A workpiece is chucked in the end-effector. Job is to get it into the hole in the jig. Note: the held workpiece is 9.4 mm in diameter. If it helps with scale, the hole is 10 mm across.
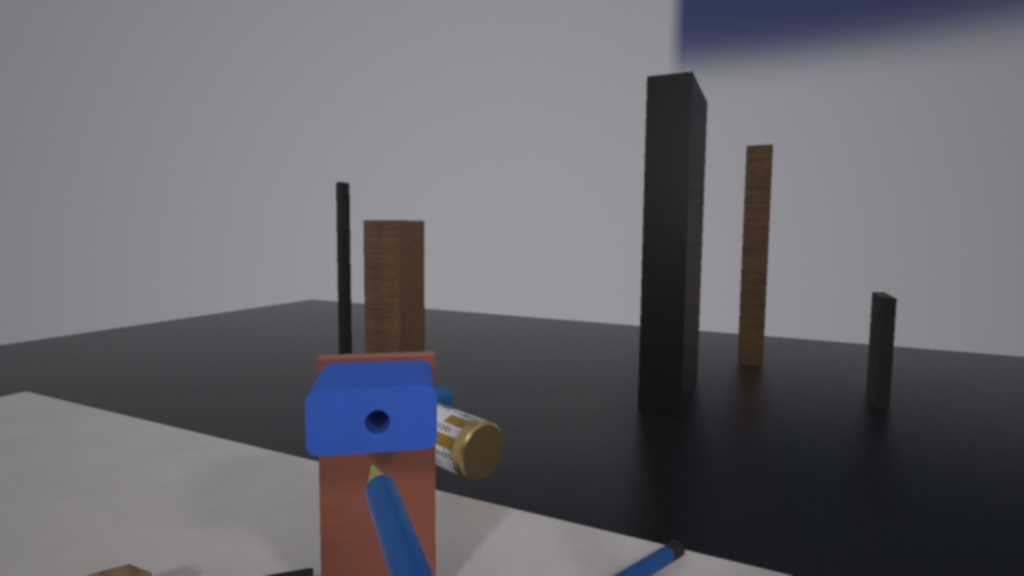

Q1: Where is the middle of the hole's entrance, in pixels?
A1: [377, 422]
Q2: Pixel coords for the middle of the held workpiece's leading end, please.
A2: [372, 466]
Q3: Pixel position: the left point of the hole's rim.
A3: [365, 421]
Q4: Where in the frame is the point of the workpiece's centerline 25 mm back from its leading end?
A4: [386, 505]
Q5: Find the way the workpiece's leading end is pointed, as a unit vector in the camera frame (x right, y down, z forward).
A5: [-0.39, -0.14, 0.91]
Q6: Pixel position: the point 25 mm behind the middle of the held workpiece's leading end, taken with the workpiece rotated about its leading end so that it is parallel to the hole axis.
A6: [367, 502]
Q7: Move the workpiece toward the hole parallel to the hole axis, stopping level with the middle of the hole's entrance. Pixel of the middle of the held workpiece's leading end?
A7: [378, 420]
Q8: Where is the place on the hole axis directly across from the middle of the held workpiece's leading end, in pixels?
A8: [371, 469]
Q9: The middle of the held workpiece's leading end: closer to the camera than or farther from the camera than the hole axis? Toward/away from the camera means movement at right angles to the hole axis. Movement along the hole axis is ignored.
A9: closer
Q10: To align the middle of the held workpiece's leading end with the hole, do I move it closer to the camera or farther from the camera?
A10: farther
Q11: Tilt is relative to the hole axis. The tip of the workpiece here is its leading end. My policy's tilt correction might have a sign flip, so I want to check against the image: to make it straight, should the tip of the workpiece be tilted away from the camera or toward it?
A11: The tip should be tilted away from the camera.
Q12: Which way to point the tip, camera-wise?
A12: Away from the camera.
